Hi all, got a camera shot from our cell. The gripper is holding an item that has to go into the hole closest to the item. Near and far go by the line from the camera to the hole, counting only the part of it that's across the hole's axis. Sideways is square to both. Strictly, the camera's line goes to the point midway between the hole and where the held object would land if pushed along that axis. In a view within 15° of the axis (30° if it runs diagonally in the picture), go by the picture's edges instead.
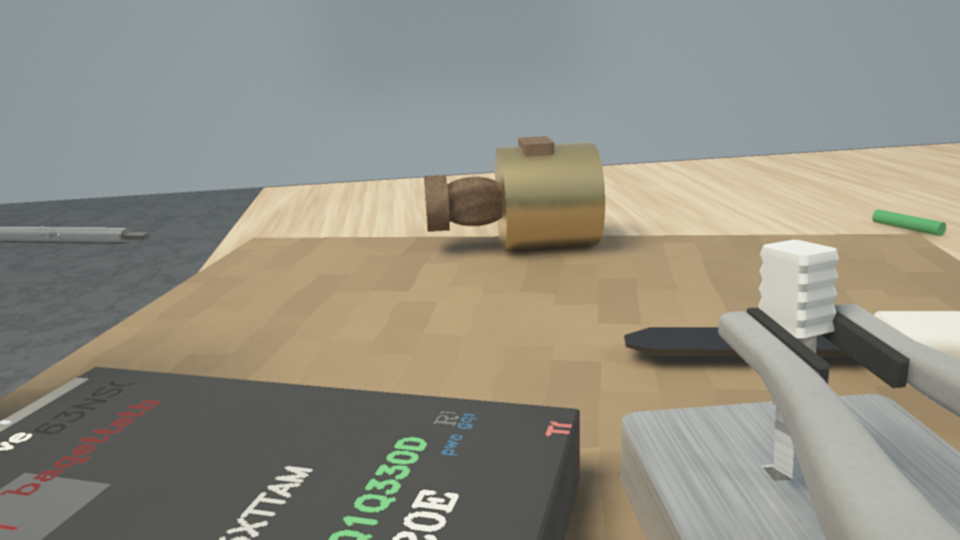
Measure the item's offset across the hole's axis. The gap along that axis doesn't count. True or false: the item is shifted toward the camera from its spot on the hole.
True

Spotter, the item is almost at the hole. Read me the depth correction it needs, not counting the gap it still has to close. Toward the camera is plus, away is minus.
-4.0 mm

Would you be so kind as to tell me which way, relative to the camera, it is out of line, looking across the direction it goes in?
Toward the camera

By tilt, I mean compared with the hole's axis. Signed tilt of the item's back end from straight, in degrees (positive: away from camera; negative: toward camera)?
+2.8°

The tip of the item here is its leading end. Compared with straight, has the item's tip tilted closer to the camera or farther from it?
Closer to the camera.

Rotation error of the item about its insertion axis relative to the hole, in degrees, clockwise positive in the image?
-18.6

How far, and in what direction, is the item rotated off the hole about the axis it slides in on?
18.6 degrees counterclockwise

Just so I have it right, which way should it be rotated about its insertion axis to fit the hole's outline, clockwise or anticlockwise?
Clockwise

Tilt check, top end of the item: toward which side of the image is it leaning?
Left

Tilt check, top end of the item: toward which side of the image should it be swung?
Right

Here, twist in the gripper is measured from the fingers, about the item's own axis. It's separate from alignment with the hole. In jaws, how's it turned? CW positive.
-18.6°

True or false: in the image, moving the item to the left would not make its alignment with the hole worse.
True
